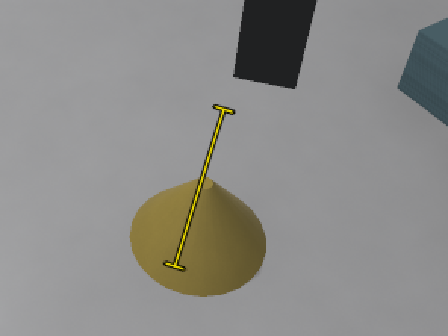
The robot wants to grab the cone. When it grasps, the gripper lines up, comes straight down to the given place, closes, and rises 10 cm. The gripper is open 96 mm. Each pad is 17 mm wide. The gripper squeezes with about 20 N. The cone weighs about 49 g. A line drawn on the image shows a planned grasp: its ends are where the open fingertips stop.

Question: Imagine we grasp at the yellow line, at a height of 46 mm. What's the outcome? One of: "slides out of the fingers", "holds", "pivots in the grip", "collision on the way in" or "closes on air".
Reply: closes on air
